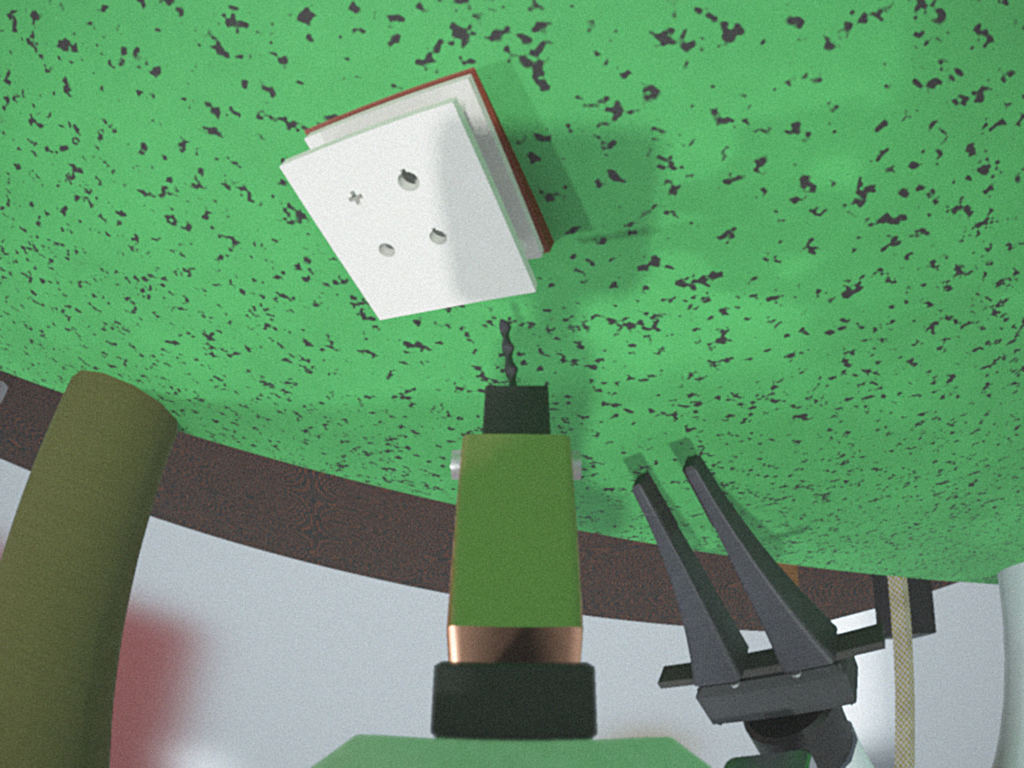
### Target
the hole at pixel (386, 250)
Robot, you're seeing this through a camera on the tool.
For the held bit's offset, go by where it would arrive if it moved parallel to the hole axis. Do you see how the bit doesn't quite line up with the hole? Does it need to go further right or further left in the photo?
It needs to go further left.
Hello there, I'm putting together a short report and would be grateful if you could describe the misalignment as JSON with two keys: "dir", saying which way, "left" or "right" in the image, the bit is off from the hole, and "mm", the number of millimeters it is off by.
{"dir": "right", "mm": 35}
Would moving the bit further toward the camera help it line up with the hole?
Yes
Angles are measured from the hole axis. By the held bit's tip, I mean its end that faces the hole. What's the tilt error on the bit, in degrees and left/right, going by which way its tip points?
11° left
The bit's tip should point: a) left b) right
b
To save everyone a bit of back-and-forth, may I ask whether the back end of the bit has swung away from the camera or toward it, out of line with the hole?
Toward
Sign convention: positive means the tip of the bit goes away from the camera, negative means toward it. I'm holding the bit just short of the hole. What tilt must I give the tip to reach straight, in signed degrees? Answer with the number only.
-12
